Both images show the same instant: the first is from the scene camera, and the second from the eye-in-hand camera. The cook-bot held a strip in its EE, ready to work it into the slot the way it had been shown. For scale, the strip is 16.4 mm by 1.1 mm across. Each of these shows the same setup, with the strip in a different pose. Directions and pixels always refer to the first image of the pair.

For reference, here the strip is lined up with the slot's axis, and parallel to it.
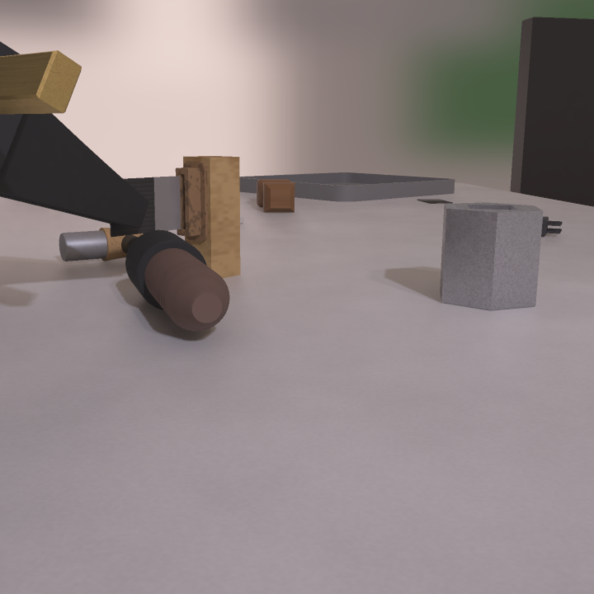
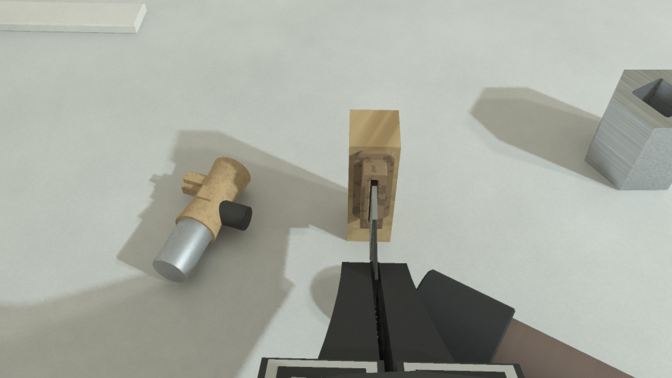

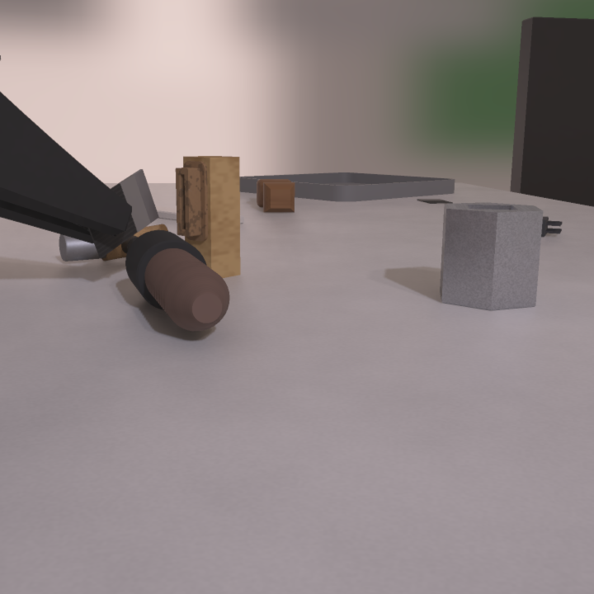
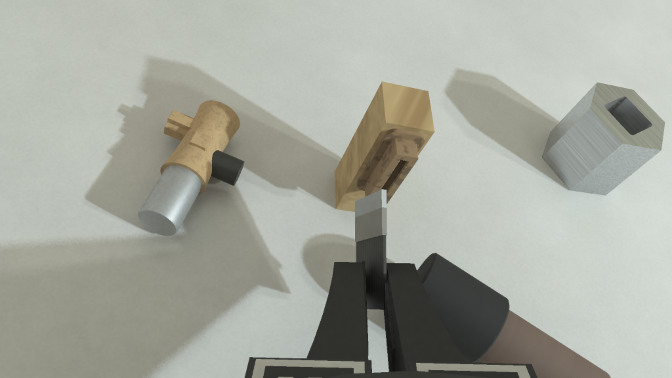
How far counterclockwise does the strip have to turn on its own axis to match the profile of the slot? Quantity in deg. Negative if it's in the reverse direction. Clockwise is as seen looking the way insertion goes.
+1
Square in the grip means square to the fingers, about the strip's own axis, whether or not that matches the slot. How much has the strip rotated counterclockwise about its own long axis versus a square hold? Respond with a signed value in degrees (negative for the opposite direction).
-20
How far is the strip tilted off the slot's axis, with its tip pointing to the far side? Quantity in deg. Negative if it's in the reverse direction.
+3
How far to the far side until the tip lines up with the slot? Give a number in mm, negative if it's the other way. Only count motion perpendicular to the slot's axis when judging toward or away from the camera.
-7
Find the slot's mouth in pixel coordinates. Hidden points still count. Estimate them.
[182, 202]
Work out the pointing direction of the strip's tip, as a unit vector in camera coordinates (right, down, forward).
[0.53, -0.53, 0.66]
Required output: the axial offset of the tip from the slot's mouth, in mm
7 mm

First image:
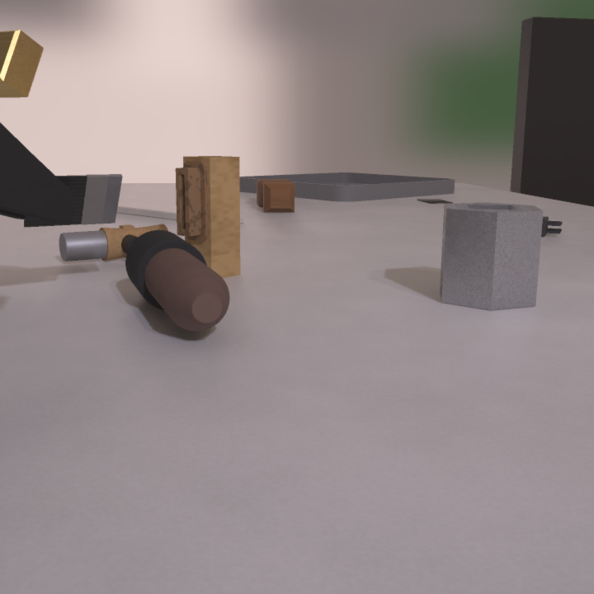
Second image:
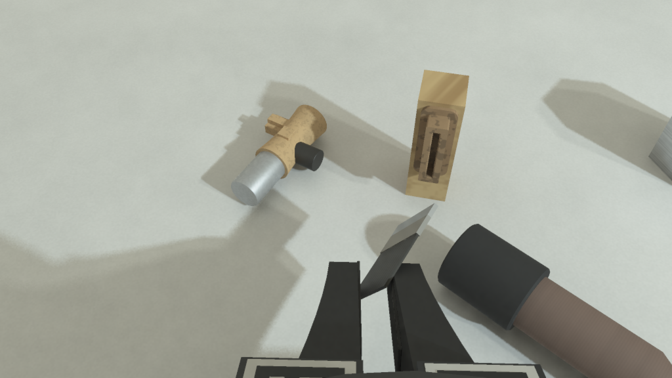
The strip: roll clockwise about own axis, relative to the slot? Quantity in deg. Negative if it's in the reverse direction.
+30
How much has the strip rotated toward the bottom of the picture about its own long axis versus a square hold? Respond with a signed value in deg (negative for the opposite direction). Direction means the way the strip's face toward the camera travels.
+30
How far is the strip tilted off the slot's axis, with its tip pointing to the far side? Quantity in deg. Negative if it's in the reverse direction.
-18
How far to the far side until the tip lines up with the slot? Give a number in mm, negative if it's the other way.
-1
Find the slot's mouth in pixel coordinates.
[182, 202]
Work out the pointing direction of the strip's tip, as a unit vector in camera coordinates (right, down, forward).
[0.85, -0.10, 0.52]
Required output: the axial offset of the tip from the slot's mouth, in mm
23 mm

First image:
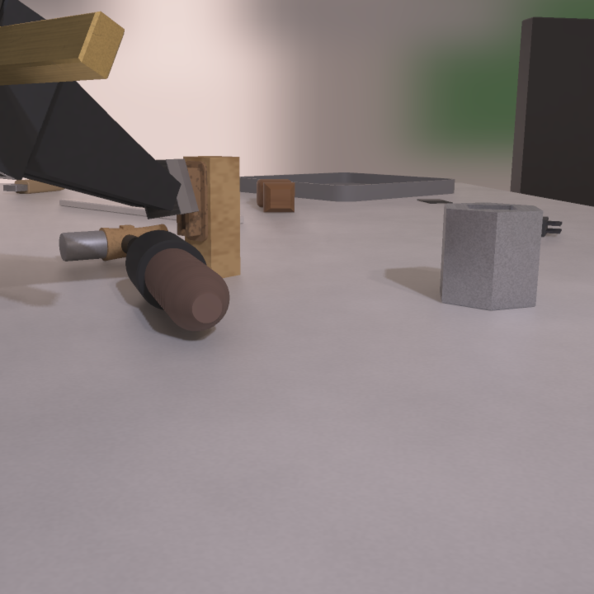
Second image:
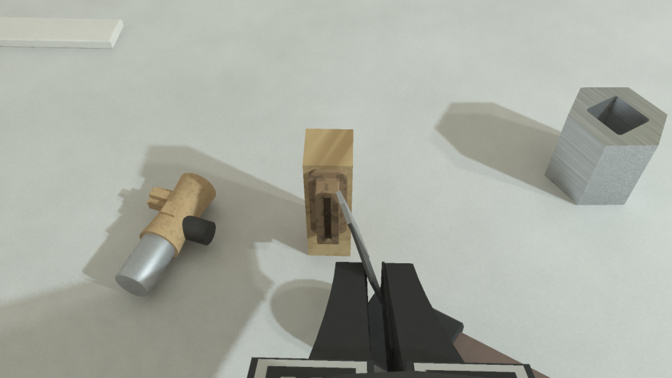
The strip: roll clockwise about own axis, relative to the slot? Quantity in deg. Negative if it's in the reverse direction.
-17
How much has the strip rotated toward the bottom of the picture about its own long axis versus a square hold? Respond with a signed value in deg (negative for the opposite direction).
-17
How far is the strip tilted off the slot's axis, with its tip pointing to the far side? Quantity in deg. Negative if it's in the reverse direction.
+17
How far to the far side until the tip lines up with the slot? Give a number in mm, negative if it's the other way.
+6
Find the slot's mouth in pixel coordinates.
[182, 202]
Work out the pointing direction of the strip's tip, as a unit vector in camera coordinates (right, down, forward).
[0.40, -0.18, 0.90]
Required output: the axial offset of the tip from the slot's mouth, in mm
1 mm

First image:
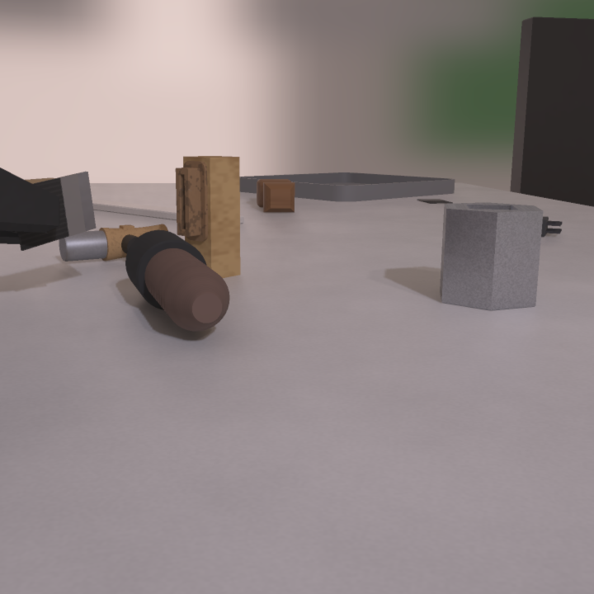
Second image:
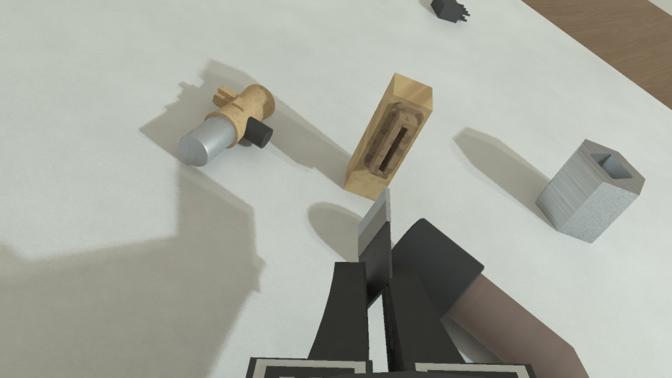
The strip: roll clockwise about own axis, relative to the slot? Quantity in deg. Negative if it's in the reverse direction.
+1
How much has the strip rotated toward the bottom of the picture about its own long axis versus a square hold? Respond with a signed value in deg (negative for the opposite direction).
+22
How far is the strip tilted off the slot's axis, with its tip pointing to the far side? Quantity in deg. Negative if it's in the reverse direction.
+7
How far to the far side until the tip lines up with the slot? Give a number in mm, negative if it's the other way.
-4
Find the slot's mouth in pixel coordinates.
[182, 202]
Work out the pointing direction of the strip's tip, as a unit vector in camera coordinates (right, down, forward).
[0.53, -0.30, 0.79]
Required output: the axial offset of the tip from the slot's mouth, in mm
30 mm

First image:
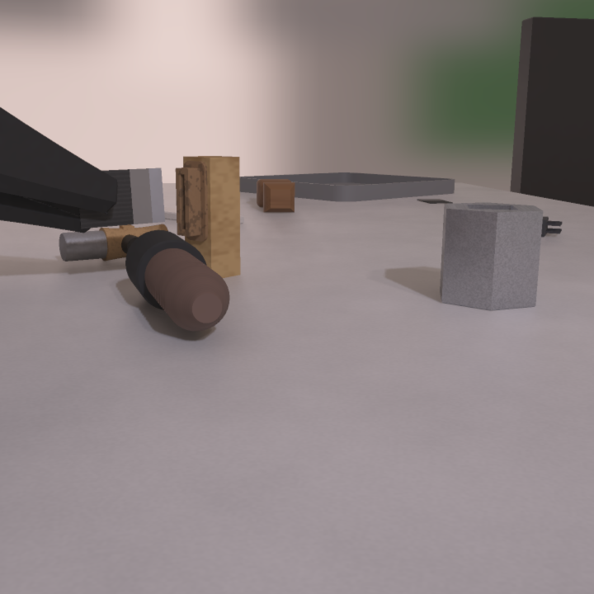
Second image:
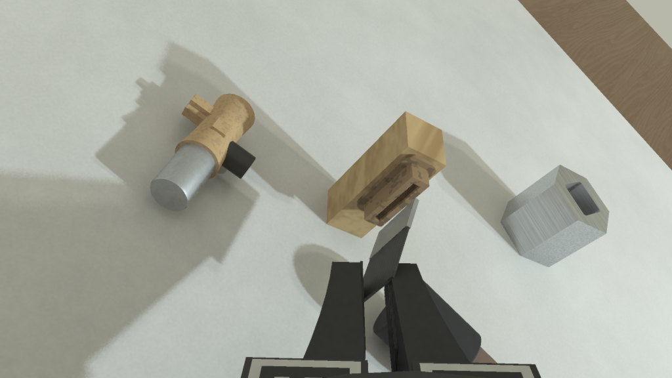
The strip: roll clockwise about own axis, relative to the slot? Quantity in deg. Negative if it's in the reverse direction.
-3
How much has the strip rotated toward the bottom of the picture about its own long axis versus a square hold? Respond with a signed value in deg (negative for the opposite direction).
+31
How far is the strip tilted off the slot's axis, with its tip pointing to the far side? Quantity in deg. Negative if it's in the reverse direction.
-18
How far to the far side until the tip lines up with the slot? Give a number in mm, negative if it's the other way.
-1
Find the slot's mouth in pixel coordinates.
[182, 202]
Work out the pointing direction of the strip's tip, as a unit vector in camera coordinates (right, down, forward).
[0.85, -0.13, 0.51]
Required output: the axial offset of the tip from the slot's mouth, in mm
7 mm
